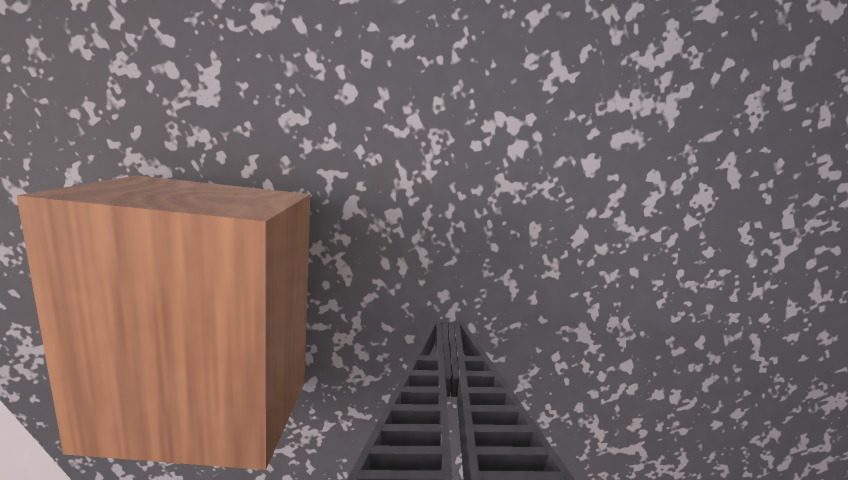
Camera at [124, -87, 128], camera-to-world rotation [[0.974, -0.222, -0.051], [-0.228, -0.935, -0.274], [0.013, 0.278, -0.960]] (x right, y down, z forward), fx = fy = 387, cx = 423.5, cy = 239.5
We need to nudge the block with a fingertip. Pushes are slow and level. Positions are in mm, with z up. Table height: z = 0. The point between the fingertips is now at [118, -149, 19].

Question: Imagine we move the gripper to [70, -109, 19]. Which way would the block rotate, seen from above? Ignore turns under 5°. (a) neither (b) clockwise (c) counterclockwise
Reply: c
